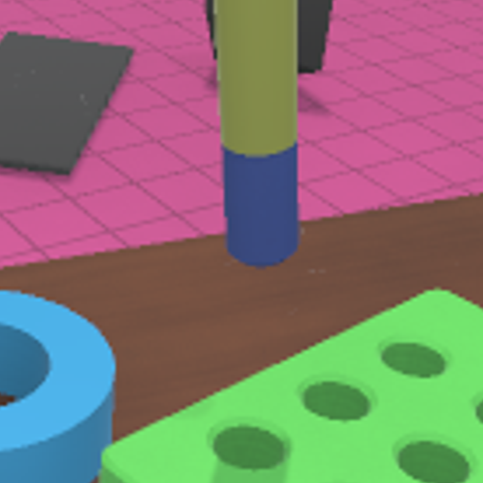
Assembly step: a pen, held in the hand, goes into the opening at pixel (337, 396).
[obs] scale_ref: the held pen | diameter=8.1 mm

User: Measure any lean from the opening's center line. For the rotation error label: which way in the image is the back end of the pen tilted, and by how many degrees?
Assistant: Left, 7.5°

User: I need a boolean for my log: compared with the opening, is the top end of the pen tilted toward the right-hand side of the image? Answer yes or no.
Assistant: no

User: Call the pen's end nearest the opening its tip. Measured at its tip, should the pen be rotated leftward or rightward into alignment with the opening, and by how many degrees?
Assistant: Leftward, 7.5°

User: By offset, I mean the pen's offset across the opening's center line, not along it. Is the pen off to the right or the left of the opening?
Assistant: It's off to the left.

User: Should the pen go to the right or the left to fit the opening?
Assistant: It should go to the right.

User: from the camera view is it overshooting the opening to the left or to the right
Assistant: to the left

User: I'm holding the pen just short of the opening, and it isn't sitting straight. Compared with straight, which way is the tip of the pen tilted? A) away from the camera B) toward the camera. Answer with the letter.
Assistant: A

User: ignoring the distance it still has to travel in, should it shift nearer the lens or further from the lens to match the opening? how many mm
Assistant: further from the lens, 5.2 mm
